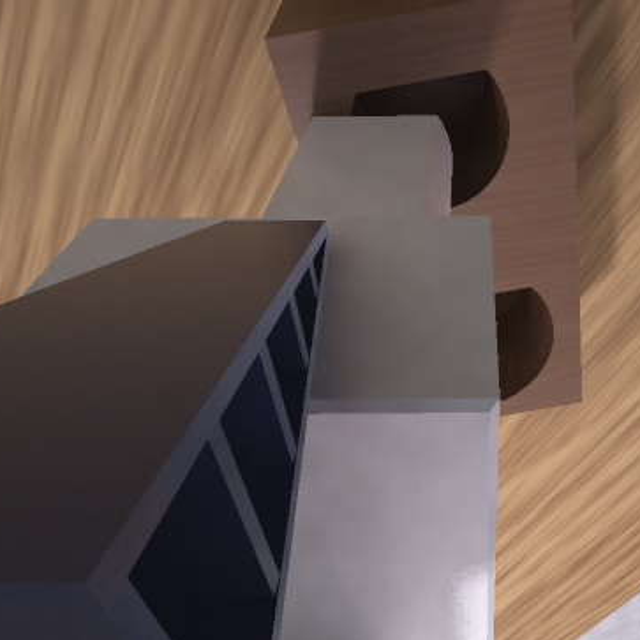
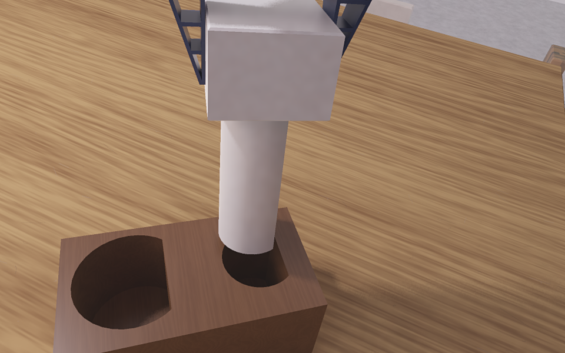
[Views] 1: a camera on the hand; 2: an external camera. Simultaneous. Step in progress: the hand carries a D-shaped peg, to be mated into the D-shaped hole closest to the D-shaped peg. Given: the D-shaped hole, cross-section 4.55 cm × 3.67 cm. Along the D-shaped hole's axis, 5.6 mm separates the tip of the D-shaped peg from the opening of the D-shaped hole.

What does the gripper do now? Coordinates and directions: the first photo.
Swing the D-shaped peg's tail end 6 degrees right, pivoting on its leading end. Twist it 8 degrees counterclockwise, as seen from its tail end. Move the D-shaped peg 14.7 mm right and 3.5 mm toward the camera. Then guide it straight in.
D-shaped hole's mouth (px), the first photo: (430, 134)
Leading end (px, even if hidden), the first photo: (380, 158)
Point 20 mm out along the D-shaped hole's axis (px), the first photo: (435, 162)
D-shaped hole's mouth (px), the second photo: (258, 256)
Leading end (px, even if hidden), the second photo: (250, 232)
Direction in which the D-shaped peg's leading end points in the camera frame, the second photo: [-0.10, 0.81, 0.58]
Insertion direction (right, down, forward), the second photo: [-0.11, 0.74, 0.66]
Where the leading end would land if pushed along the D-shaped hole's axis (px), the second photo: (250, 238)
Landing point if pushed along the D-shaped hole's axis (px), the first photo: (380, 150)
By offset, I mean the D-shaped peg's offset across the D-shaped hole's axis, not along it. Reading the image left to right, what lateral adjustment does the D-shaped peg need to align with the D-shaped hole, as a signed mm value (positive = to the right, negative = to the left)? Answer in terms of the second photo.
+6.7 mm
